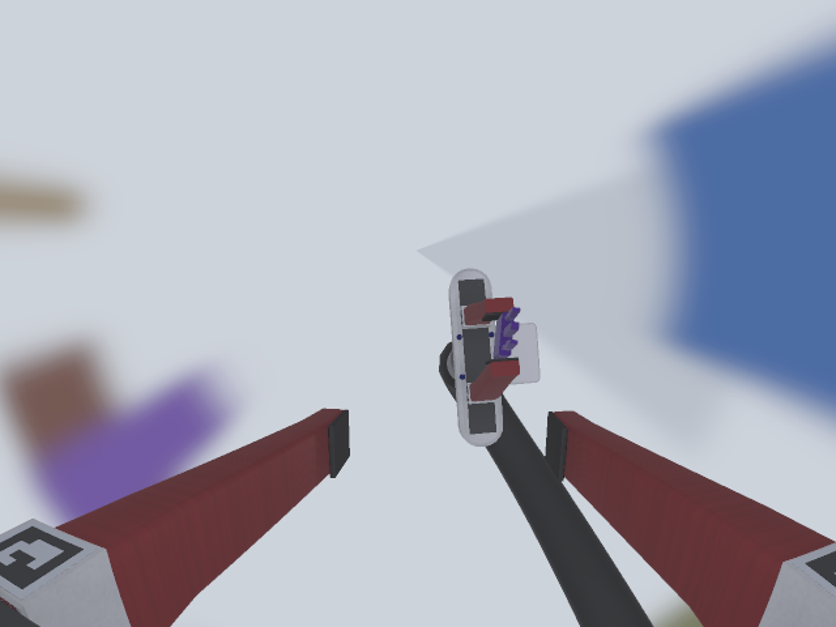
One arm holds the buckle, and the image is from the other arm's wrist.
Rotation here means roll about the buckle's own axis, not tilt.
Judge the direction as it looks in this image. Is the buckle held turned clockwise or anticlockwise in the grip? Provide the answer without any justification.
Clockwise
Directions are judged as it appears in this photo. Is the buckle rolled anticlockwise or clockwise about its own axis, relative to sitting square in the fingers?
Clockwise
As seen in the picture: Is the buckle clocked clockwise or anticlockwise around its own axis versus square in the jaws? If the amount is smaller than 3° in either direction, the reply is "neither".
Clockwise
